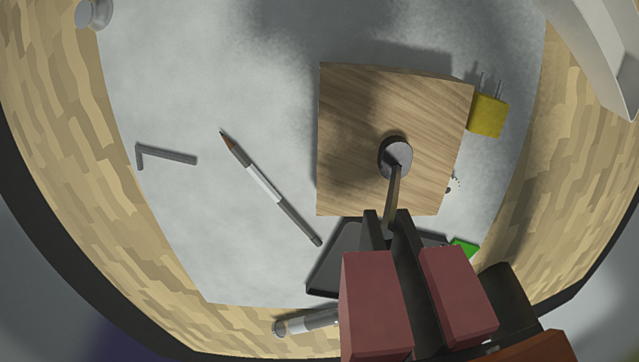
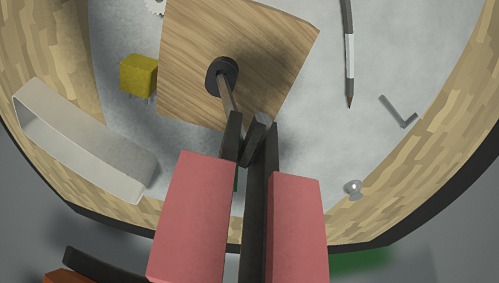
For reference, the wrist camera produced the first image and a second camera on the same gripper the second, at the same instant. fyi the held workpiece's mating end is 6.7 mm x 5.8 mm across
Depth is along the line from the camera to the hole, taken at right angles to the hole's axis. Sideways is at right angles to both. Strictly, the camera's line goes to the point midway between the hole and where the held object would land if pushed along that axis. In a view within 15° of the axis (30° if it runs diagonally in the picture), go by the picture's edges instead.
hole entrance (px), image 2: (220, 74)
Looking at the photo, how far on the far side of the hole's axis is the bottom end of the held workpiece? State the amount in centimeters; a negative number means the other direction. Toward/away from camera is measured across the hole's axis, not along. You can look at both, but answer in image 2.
0.09
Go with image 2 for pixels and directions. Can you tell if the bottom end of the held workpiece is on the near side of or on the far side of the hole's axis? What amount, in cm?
0.09 cm to the far side
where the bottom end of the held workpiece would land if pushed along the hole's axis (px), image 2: (221, 76)
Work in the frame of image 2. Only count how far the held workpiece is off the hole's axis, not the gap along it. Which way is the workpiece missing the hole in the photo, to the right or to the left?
It's missing it to the right.
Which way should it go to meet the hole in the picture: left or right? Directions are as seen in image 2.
Left
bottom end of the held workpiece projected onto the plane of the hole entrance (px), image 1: (395, 166)
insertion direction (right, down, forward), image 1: [0.00, -0.55, 0.83]
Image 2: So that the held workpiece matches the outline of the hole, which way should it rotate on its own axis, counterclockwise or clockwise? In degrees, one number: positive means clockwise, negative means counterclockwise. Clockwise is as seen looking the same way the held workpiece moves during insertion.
2
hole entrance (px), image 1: (396, 168)
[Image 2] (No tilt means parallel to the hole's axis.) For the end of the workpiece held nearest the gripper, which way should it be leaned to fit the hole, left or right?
left
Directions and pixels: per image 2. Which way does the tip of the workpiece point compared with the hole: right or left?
Left
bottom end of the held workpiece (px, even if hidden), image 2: (221, 77)
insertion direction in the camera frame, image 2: [0.05, -0.70, 0.71]
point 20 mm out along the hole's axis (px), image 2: (214, 89)
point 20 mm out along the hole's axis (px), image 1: (405, 186)
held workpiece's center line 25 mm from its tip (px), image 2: (228, 101)
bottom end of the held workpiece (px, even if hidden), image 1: (396, 168)
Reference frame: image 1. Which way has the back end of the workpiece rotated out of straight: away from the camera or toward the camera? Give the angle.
Toward the camera, 11°
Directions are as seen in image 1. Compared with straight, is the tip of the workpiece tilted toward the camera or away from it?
The tip is tilted 11° away from the camera.
